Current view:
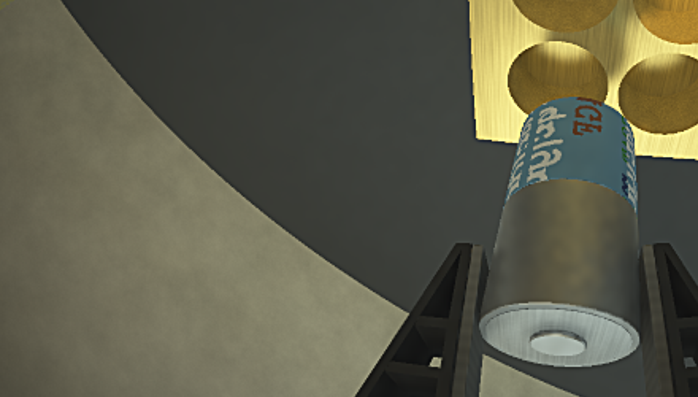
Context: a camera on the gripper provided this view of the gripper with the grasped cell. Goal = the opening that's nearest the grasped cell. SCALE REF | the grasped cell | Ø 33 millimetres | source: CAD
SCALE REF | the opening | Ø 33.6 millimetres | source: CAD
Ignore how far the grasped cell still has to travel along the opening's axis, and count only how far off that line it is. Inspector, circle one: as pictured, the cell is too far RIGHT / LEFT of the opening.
Right

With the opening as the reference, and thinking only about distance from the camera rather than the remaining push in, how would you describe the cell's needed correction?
Closer to the camera
